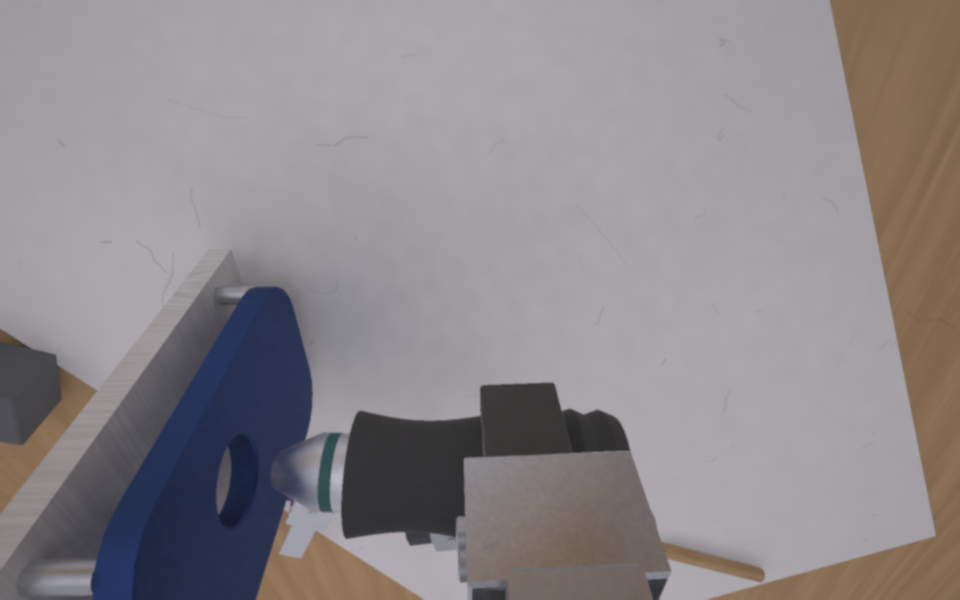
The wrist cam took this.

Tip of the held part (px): (277, 469)
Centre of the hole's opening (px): (239, 479)
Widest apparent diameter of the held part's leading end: 37 px
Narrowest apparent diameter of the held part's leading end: 11 px
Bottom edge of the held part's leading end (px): (274, 488)
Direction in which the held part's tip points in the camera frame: [-1.00, -0.05, -0.05]
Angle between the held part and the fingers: 88°
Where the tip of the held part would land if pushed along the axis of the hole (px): (243, 470)
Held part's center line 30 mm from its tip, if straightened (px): (416, 467)
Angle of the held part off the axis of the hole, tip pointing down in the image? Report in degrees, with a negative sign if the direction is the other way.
-3
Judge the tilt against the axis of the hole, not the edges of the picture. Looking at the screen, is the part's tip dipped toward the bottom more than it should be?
No
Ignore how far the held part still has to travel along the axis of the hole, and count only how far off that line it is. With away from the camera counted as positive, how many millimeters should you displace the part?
-1.5 mm
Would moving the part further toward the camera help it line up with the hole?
Yes
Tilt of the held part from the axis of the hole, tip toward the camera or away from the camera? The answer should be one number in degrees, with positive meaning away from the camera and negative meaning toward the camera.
-3
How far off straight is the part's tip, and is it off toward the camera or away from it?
3°, toward the camera
